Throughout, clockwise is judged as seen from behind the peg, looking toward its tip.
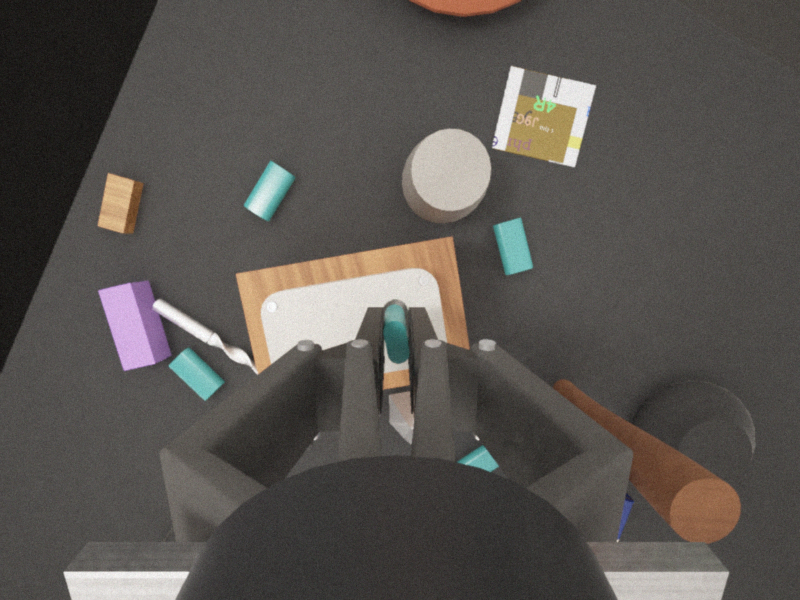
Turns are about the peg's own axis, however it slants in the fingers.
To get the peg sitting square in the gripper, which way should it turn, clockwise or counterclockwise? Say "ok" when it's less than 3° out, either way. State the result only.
Clockwise
